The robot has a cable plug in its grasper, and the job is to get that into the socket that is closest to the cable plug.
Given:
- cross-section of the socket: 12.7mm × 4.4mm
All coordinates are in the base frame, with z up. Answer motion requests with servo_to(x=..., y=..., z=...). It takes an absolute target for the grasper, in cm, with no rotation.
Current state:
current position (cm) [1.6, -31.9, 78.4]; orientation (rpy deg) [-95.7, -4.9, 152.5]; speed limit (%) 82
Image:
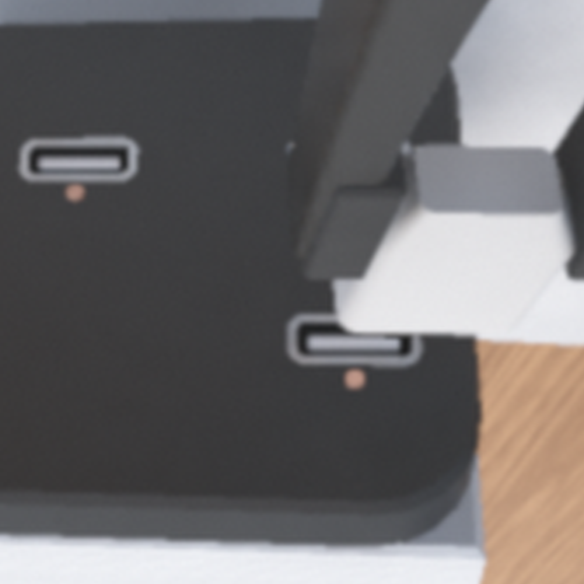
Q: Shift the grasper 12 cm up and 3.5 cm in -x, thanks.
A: servo_to(x=-1.9, y=-31.9, z=90.4)

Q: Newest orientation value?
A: [-95.7, -4.9, 152.5]
